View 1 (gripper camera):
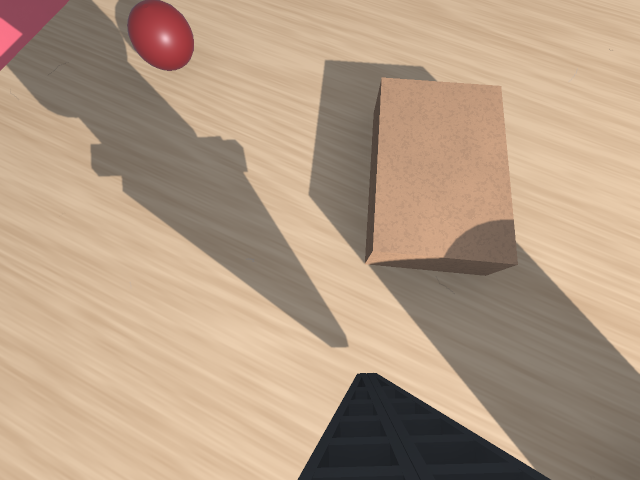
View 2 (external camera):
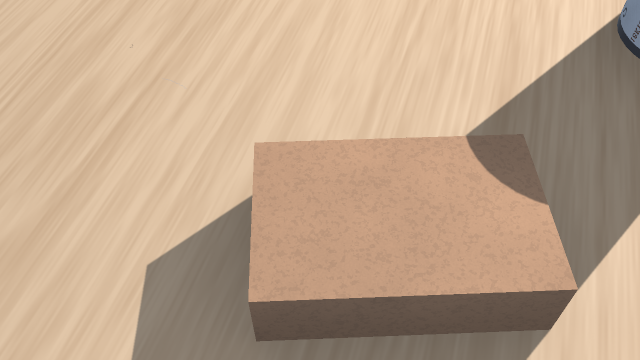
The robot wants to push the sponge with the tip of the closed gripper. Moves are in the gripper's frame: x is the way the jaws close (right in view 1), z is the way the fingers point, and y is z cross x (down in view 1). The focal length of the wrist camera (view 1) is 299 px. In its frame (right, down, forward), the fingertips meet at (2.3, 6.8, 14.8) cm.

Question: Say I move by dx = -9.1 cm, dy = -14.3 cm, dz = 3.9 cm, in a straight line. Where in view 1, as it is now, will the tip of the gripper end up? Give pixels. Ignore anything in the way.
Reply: (208, 129)

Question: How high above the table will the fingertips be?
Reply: 1.2 cm

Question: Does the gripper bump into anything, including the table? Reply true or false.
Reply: false
